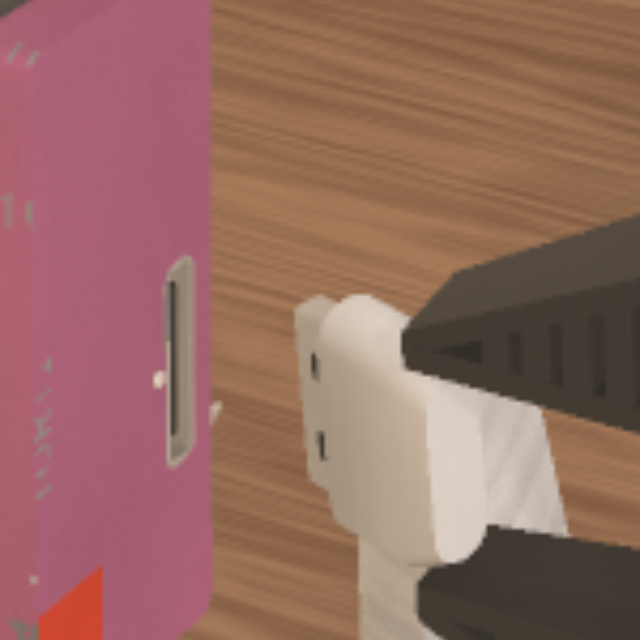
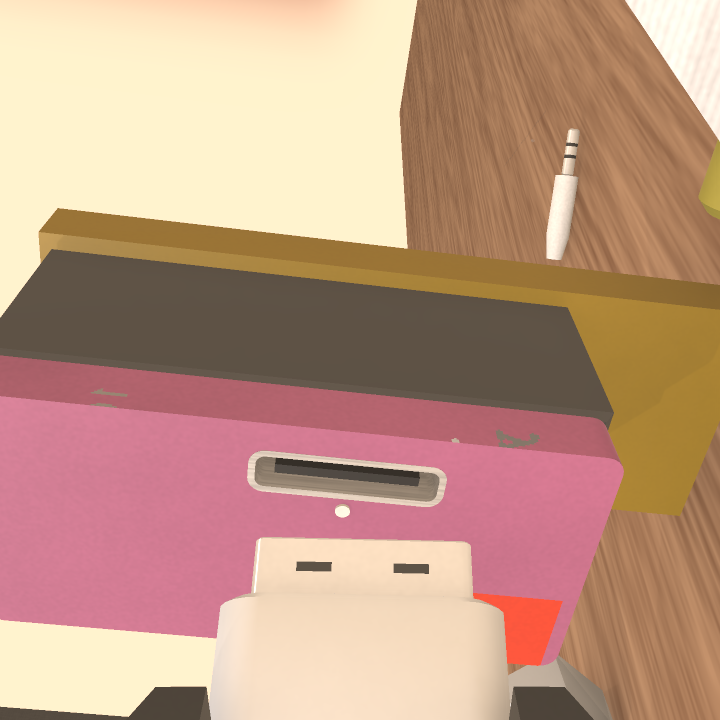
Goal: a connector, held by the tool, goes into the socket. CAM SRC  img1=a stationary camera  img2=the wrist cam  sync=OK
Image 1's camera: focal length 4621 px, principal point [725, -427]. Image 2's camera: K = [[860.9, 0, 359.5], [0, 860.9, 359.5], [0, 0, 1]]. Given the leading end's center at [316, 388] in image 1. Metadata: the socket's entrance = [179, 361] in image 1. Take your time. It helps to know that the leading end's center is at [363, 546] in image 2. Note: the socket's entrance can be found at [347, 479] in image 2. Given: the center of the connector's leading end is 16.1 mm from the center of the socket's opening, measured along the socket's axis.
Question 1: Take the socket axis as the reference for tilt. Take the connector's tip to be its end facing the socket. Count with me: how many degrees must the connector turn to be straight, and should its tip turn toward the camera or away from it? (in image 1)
21 degrees, toward the camera.

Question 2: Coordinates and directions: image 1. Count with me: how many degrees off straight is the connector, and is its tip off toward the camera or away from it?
21 degrees, away from the camera.
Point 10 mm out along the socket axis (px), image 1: [255, 377]

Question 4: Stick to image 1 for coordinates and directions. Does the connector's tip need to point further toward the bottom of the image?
Yes

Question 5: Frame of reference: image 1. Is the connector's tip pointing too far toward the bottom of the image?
No
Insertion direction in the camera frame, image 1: [-0.92, -0.13, 0.37]
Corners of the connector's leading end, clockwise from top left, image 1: [292, 306], [324, 291], [339, 467], [308, 483]
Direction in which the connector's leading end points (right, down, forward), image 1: [-0.68, -0.24, 0.69]
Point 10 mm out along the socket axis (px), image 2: [346, 532]

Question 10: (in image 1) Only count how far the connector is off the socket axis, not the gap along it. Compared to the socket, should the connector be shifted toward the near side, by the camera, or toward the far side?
Toward the near side, 4.0 mm.

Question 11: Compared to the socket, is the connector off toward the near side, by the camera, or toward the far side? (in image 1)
Toward the far side, 4.0 mm.
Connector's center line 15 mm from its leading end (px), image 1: [397, 435]
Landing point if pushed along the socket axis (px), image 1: [195, 361]

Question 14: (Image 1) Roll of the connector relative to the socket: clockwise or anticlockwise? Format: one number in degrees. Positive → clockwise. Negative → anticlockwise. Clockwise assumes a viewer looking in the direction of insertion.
-7

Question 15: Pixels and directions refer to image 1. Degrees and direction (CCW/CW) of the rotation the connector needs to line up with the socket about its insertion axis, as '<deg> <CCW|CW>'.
7 CW
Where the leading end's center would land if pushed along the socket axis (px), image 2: [362, 458]
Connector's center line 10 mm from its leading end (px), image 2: [361, 635]
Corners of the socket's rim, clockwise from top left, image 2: [256, 455], [441, 473], [434, 502], [253, 484]
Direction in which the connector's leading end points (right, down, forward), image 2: [0.03, -0.82, 0.57]
